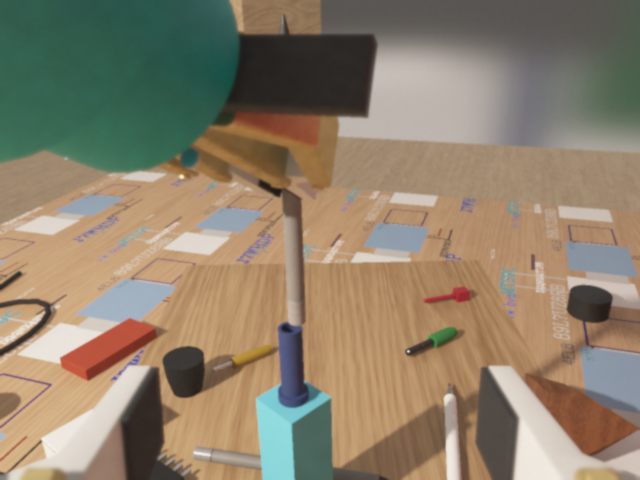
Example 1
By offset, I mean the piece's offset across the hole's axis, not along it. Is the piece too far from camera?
No

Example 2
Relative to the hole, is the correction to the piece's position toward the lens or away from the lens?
Away from the lens

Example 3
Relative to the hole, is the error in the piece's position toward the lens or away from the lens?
Toward the lens

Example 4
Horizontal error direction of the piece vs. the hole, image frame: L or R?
R

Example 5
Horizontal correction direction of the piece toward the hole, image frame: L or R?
L
